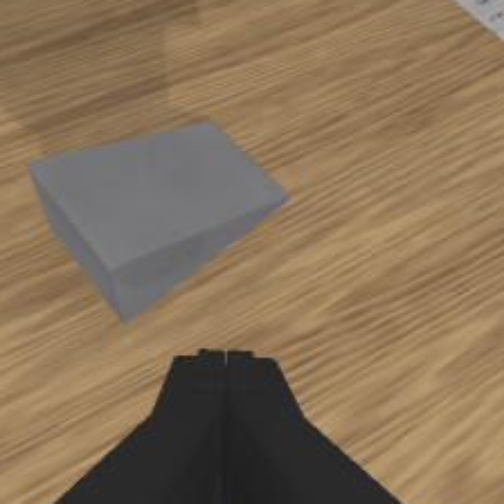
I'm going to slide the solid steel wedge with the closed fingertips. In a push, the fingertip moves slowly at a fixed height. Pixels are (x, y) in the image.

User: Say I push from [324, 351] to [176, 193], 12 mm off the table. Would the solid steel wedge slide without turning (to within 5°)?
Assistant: No
